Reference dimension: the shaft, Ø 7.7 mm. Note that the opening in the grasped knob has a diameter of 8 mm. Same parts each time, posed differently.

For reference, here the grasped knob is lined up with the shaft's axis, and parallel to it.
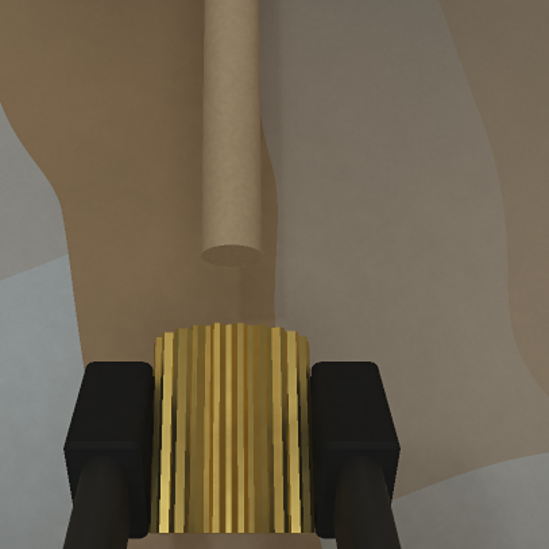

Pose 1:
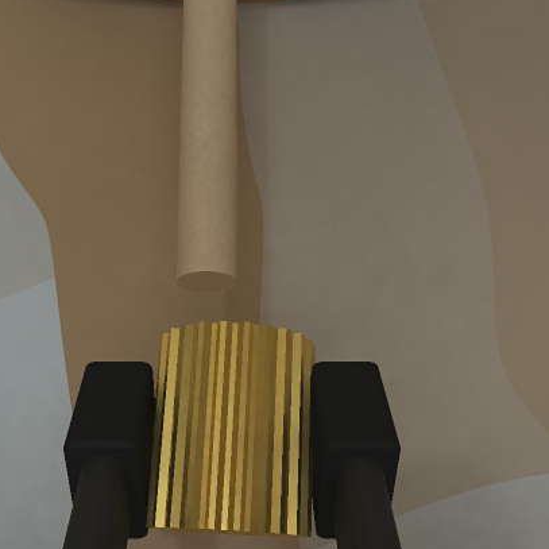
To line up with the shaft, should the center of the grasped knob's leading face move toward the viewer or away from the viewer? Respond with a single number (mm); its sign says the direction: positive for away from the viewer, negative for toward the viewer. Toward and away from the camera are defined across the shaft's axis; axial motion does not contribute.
0.8

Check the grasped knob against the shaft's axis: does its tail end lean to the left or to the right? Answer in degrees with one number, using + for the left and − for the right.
3

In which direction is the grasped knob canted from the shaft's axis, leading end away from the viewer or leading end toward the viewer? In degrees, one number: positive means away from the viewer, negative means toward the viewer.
0
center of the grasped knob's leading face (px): (237, 344)

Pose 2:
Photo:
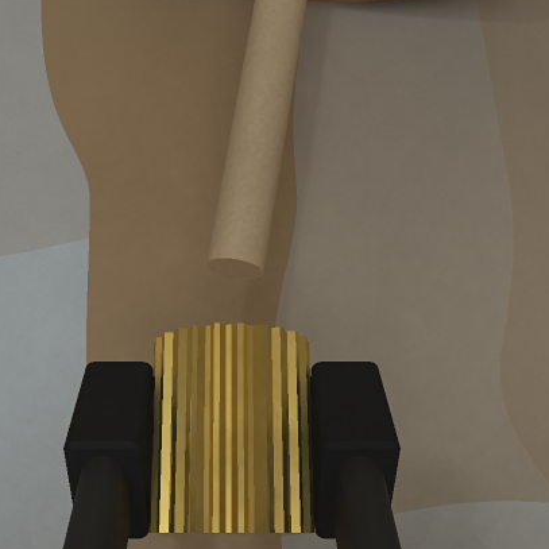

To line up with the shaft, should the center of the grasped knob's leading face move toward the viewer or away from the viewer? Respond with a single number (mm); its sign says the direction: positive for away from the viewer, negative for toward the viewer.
5.3

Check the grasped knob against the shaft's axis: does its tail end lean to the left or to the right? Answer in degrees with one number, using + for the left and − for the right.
-9

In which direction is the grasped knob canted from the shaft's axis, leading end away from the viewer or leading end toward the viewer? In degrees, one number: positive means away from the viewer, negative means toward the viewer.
1
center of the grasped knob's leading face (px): (231, 344)

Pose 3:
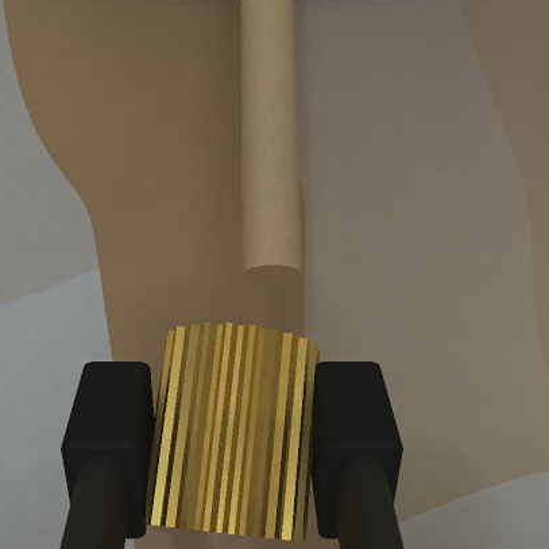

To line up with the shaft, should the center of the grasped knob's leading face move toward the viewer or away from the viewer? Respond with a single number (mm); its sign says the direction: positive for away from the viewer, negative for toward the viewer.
2.1

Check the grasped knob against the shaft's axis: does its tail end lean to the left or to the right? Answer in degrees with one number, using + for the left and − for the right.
6

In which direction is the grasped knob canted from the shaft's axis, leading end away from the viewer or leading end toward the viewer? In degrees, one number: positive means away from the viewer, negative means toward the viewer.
0
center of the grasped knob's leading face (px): (242, 344)

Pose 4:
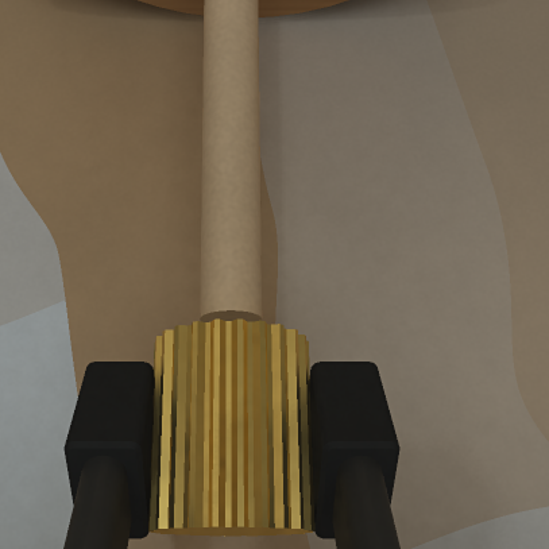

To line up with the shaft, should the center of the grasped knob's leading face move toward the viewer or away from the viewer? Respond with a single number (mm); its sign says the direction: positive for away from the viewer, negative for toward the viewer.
0.0

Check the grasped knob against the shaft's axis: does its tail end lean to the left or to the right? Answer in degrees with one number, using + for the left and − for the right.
0

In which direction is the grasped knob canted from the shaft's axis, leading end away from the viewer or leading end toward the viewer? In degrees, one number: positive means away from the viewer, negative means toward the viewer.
3
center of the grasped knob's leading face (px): (231, 344)

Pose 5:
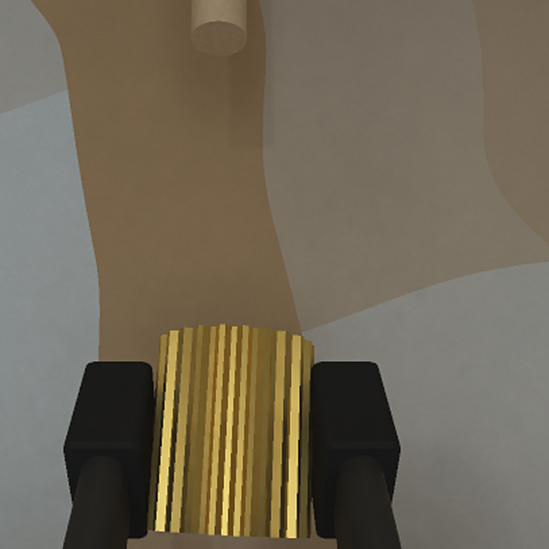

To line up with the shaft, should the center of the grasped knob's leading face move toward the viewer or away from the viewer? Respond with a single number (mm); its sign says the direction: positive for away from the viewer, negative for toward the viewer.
-0.2

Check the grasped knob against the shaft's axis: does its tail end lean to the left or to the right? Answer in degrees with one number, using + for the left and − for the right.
3

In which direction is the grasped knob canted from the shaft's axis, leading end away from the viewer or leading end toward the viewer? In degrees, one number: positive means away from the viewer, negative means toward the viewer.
0
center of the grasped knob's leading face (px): (236, 344)

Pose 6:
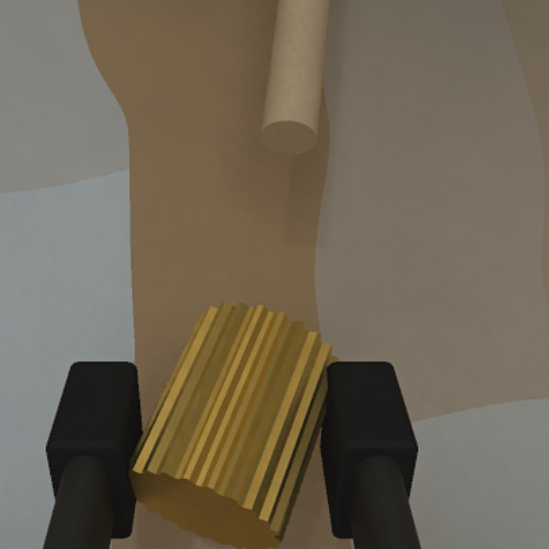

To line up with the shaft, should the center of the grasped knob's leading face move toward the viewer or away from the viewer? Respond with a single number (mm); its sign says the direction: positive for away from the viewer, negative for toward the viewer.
-2.2

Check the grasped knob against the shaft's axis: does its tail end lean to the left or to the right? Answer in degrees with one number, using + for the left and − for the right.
14

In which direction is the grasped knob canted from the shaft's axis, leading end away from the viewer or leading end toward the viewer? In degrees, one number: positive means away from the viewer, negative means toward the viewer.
11
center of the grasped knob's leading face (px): (266, 349)

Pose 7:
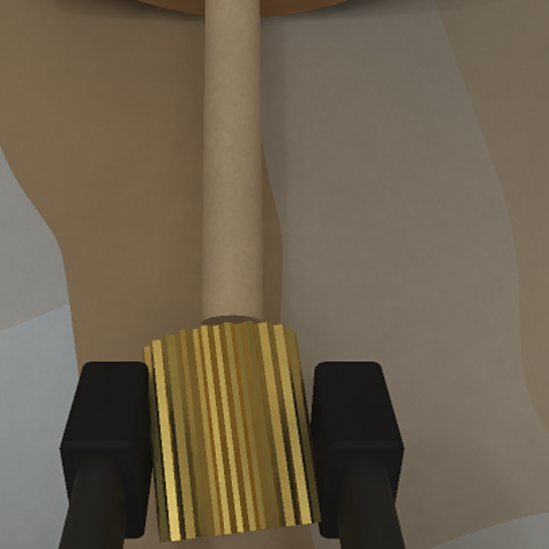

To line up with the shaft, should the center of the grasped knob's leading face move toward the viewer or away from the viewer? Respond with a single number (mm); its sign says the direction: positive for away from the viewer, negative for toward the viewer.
-0.2

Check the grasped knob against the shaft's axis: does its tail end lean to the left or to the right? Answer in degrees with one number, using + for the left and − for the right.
-7

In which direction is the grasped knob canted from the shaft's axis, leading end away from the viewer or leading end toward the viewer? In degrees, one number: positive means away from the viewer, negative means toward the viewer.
0
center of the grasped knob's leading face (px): (219, 344)
